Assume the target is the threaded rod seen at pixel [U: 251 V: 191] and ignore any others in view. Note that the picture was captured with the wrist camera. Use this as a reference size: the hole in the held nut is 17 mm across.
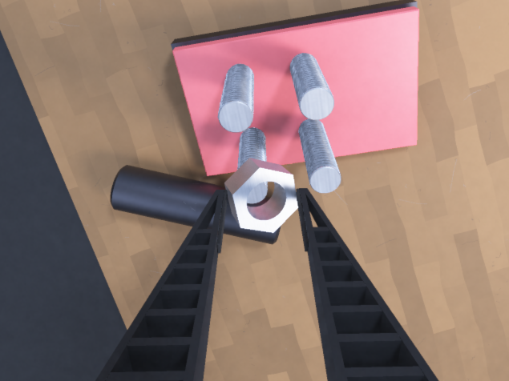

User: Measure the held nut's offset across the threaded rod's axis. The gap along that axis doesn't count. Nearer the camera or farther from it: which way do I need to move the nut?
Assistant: Farther from it.

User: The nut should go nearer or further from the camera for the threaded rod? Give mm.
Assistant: Further, 14.3 mm.

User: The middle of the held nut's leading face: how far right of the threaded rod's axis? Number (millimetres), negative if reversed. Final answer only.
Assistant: +2.0

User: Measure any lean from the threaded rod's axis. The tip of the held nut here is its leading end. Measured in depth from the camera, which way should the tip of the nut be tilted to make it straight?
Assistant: Toward the camera

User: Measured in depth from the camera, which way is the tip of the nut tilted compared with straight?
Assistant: Away from the camera

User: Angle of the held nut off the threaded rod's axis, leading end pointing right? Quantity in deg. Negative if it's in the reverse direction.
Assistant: -18.3

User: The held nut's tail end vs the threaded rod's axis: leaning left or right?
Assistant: Right

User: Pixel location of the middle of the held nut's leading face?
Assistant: (256, 188)

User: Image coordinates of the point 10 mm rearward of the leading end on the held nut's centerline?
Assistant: (263, 197)

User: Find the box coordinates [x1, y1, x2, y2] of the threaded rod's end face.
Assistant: [236, 179, 266, 203]

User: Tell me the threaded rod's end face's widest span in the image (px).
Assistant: 30 px

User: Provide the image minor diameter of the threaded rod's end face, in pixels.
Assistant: 24 px

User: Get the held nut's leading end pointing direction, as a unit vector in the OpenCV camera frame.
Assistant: [-0.33, -0.25, 0.91]

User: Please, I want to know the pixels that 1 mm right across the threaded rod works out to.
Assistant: 2.0

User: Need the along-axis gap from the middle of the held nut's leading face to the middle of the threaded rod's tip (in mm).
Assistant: 18.5 mm

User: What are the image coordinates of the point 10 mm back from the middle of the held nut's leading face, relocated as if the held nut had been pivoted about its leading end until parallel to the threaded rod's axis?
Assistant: (256, 202)

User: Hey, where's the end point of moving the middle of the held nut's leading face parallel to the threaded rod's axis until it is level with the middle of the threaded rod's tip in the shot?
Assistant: (256, 166)

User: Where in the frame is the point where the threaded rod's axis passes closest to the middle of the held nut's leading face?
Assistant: (251, 215)

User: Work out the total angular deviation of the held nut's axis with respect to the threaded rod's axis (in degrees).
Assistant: 22.0°
